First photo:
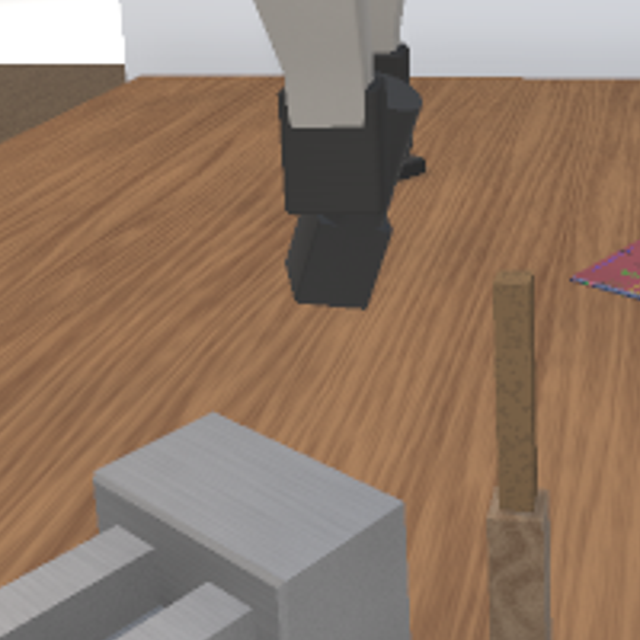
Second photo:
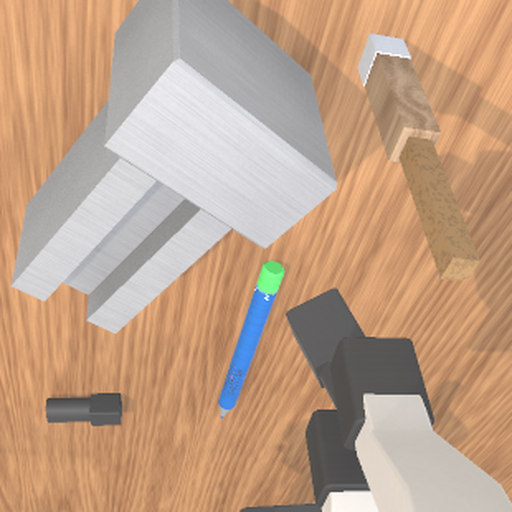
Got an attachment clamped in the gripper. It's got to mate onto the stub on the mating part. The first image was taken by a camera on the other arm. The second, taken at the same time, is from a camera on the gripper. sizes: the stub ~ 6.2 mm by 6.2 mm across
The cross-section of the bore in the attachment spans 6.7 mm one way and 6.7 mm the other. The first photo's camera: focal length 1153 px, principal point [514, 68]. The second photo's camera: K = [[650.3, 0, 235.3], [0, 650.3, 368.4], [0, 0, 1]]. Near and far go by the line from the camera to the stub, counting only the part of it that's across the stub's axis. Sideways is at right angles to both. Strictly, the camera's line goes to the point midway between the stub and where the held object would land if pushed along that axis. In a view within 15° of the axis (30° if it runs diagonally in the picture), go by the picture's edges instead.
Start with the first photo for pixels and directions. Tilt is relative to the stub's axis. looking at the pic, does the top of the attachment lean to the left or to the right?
right
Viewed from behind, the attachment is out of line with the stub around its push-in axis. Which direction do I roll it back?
Clockwise
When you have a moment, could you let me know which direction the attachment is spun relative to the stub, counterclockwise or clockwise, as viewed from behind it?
Counterclockwise
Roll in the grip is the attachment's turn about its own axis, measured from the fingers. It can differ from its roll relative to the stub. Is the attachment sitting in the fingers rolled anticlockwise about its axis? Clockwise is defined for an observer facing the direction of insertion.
Yes
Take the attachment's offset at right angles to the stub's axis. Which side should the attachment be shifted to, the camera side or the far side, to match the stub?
The far side, 6.8 mm.
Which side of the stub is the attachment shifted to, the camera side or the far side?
The camera side, 6.8 mm.
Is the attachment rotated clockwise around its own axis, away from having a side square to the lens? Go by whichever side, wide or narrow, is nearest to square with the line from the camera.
No
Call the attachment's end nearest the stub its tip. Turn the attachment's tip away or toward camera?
toward
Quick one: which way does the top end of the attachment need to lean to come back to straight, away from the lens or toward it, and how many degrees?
Away from the lens, 8°
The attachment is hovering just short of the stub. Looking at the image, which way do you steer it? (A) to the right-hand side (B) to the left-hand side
A
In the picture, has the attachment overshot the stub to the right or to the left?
It has overshot to the left.
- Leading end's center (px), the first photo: [325, 286]
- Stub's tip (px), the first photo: [513, 277]
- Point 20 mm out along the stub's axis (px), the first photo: [510, 164]
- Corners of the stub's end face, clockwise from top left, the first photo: [498, 269], [533, 270], [529, 284], [492, 283]
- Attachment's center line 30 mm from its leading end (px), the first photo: [376, 122]
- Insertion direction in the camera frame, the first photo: [0.02, 0.98, 0.21]
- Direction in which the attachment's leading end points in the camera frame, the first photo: [-0.31, 0.90, 0.30]
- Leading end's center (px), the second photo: [314, 311]
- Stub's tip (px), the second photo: [460, 269]
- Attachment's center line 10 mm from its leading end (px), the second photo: [334, 348]
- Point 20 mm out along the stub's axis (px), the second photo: [487, 343]
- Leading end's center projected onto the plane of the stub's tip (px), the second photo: [312, 301]
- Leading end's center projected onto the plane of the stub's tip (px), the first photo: [326, 303]
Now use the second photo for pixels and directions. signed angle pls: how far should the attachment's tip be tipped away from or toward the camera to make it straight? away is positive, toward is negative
+14°
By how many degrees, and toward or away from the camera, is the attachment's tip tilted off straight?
14 degrees, toward the camera.
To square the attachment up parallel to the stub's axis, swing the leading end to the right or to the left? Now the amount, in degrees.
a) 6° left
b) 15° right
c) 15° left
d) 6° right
b
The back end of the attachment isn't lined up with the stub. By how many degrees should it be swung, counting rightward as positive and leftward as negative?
-15°
